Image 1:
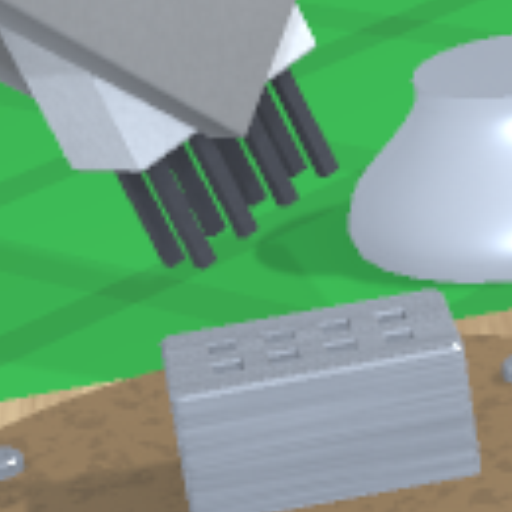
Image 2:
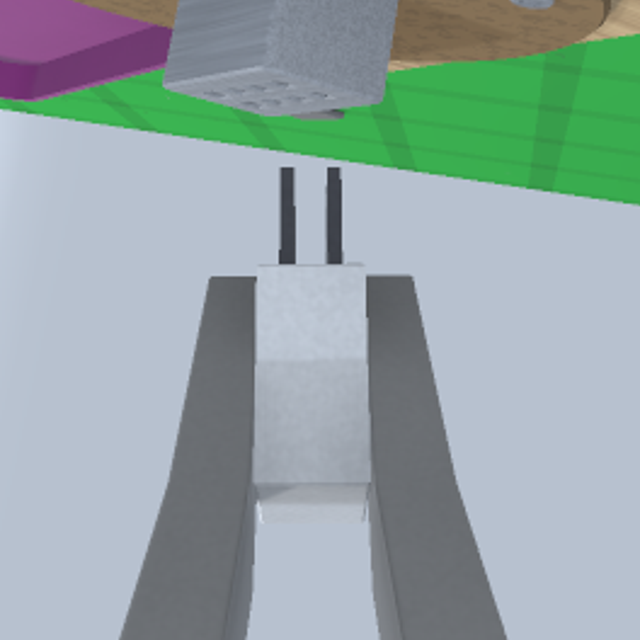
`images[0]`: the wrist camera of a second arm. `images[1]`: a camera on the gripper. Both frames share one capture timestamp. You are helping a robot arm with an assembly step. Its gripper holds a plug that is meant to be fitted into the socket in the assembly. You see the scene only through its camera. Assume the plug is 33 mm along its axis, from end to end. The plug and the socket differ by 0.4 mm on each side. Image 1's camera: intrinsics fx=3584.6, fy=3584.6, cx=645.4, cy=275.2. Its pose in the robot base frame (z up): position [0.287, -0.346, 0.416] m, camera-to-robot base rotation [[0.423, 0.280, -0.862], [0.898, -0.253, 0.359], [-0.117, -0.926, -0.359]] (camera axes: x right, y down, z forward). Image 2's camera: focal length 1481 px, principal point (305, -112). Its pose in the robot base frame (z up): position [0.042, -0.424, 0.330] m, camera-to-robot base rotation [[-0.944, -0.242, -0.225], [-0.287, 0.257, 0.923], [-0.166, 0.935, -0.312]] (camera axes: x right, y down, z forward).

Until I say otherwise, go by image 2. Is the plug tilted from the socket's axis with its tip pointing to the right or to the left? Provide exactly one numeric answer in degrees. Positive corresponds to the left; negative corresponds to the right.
9
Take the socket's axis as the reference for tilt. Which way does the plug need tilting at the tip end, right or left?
Right
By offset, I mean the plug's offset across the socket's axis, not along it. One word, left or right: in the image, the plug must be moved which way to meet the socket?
left
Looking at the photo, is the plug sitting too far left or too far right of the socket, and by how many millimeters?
Too far right, 6.8 mm
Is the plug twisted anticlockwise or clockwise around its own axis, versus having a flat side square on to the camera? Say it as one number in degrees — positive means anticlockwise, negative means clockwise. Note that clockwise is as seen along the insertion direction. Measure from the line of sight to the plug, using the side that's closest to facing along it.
0
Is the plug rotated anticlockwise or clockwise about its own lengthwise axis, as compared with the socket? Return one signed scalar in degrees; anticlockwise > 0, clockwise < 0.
33
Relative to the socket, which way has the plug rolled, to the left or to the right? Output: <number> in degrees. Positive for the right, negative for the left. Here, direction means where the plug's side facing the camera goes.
-33
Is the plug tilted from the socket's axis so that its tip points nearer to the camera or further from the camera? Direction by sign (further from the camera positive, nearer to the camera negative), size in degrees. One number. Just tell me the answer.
14
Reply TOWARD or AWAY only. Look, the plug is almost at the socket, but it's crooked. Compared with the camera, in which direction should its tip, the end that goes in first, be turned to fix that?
TOWARD
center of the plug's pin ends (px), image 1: (252, 217)
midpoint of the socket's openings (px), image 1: (309, 341)
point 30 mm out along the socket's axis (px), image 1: (256, 19)
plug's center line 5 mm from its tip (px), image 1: (227, 169)
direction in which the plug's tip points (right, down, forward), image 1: [0.40, 0.84, 0.37]
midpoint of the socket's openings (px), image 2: (267, 95)
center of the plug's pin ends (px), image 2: (310, 195)
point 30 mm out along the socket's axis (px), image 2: (219, 366)
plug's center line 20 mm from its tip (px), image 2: (311, 376)
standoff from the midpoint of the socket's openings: 10.3 mm
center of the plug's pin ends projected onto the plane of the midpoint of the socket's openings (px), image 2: (325, 106)
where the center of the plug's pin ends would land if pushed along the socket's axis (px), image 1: (270, 323)
